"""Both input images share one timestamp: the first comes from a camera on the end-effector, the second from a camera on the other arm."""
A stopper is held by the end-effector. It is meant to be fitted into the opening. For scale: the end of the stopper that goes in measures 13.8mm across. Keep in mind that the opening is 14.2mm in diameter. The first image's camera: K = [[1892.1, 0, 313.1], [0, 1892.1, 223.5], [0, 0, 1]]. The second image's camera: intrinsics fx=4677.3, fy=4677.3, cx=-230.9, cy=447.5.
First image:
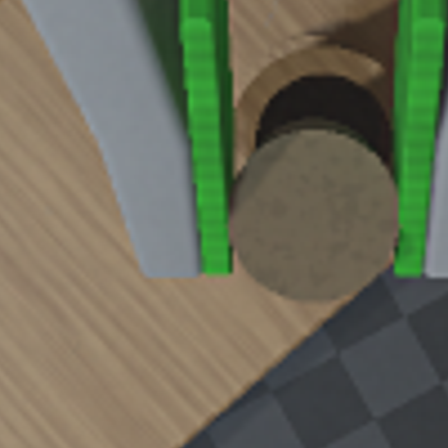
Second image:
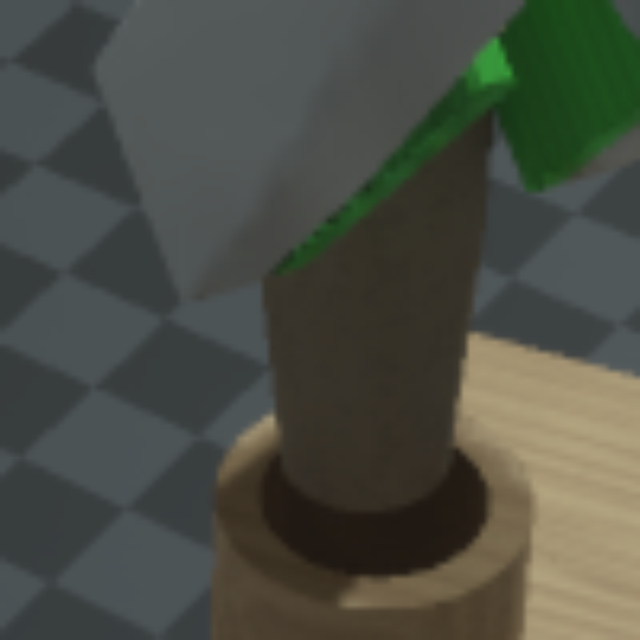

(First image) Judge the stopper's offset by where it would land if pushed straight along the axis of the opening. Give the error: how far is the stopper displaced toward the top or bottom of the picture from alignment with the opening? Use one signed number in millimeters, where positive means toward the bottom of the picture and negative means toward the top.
+3.2 mm
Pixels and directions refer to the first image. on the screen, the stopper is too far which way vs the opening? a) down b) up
a
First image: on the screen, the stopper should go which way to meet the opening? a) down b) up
b
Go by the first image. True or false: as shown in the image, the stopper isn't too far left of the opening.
False
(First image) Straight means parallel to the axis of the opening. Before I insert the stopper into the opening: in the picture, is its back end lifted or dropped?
Dropped
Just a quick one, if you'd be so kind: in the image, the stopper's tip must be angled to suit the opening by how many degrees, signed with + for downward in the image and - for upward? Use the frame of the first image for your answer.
+3°
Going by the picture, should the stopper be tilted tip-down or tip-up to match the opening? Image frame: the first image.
tip-down
